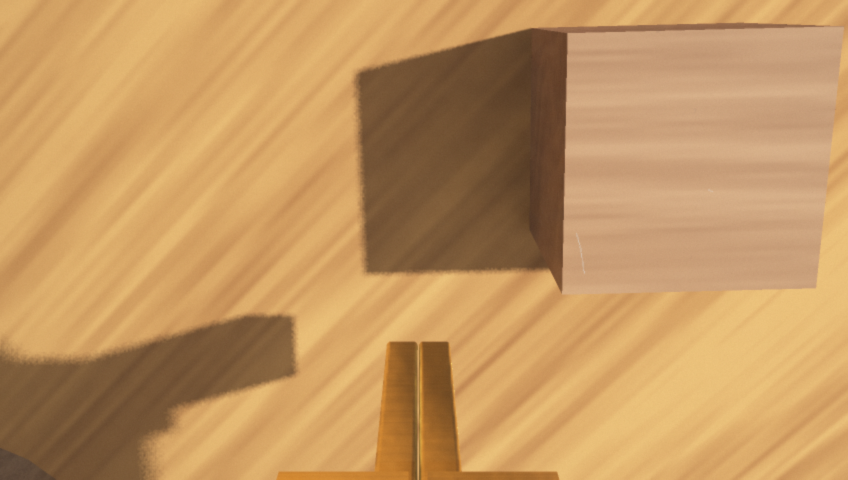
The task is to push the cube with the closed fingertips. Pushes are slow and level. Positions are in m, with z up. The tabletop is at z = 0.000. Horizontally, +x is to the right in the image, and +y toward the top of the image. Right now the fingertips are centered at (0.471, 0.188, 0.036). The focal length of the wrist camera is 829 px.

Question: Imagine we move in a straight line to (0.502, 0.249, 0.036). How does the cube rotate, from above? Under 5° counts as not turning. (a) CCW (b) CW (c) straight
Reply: b

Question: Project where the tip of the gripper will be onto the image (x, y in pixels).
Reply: (622, 3)

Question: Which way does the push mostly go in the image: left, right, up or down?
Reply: up

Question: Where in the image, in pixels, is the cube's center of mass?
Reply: (660, 145)

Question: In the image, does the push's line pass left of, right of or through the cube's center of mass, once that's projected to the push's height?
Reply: Left of it
